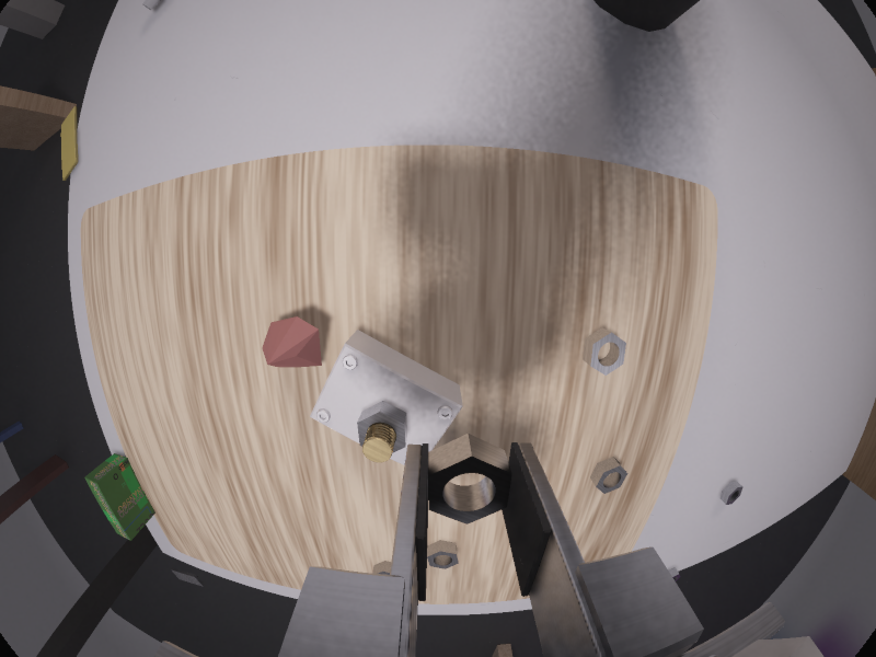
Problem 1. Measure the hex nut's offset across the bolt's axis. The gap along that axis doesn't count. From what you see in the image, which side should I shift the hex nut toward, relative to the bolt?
The left
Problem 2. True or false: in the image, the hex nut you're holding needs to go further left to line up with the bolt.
True
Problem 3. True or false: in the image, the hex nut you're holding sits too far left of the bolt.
False
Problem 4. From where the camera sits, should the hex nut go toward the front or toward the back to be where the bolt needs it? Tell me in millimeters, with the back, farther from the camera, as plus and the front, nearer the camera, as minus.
+21.5 mm
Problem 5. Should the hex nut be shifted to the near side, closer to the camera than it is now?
No
